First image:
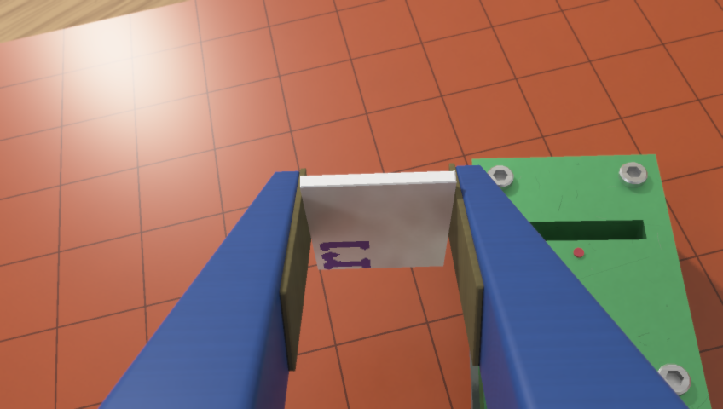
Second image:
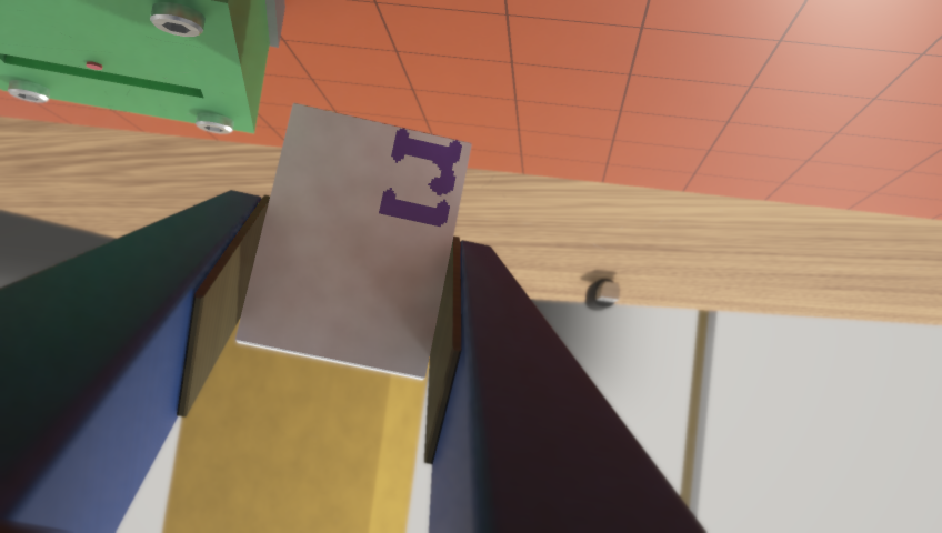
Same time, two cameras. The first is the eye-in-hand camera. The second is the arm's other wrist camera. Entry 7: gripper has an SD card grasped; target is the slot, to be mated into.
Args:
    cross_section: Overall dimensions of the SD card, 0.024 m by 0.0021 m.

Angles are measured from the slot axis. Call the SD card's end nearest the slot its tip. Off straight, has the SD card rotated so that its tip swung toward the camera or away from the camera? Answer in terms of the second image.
Away from the camera
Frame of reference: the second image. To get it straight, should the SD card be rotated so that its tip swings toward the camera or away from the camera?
Toward the camera
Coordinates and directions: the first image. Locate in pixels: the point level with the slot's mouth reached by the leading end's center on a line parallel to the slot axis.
(381, 268)
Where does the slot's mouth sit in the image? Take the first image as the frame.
(575, 230)
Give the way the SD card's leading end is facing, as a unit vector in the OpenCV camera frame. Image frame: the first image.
[0.03, 0.48, 0.88]
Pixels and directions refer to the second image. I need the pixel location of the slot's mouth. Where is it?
(102, 76)
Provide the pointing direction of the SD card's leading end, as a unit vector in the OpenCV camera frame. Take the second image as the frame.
[0.18, -0.96, 0.21]
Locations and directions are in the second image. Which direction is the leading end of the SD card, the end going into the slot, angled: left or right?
right
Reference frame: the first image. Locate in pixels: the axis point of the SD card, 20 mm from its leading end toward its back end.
(379, 215)
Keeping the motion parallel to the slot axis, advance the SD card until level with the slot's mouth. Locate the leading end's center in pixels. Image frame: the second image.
(385, 110)
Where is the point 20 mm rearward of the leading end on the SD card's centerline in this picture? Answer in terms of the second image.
(351, 269)
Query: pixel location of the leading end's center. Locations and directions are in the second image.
(383, 125)
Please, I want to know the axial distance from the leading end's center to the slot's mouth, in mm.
2.1 mm
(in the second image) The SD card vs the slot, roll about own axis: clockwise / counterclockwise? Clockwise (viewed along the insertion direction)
counterclockwise
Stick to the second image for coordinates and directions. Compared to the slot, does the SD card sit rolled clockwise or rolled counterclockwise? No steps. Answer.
counterclockwise
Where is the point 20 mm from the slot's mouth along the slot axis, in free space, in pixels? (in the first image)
(592, 171)
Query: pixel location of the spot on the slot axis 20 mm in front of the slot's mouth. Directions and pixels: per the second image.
(74, 220)
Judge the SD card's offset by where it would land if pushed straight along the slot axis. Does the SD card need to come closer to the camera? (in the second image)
No.
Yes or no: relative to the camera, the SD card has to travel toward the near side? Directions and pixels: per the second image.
No
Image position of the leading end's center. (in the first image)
(380, 263)
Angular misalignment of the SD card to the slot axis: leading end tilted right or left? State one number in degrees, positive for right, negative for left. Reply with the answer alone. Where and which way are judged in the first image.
-4
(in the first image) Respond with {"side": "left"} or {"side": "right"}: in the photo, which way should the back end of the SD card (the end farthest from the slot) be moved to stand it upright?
{"side": "left"}
